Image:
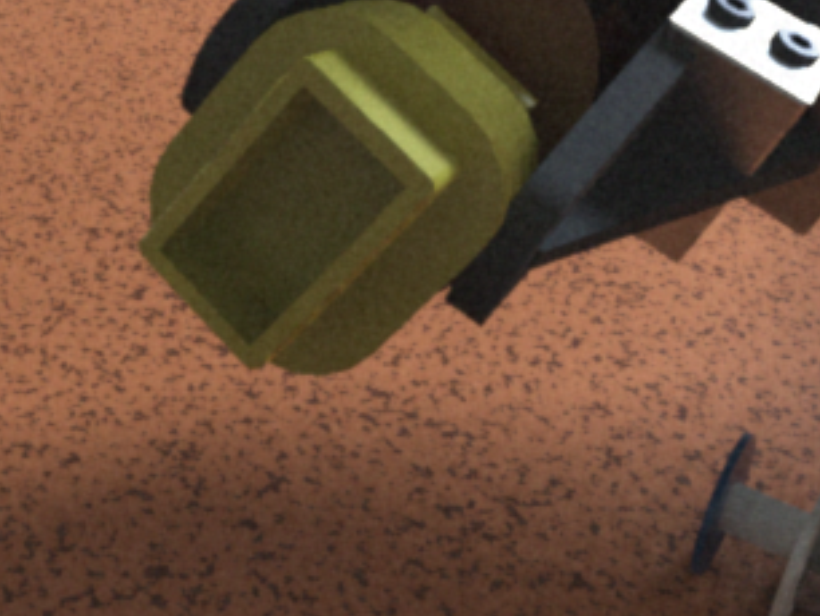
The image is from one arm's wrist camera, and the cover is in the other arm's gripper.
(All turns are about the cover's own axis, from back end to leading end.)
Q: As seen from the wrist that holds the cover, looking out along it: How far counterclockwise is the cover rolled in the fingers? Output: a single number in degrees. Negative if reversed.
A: 10.3
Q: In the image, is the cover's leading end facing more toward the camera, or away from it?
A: toward
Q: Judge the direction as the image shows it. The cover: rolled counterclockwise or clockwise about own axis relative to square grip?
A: clockwise
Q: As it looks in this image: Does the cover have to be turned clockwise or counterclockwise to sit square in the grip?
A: counterclockwise
